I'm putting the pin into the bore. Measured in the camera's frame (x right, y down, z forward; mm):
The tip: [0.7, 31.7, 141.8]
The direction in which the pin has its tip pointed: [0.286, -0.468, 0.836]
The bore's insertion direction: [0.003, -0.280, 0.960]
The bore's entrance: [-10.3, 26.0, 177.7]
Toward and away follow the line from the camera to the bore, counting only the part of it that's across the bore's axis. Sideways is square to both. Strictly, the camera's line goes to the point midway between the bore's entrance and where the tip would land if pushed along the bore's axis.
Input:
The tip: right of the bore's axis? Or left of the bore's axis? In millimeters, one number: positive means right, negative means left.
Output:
+11
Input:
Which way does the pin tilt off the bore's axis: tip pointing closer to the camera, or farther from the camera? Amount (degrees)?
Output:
14° closer
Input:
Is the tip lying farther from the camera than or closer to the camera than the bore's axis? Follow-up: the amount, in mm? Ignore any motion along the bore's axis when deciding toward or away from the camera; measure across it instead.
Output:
5 mm closer
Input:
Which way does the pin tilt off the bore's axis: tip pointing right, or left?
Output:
right
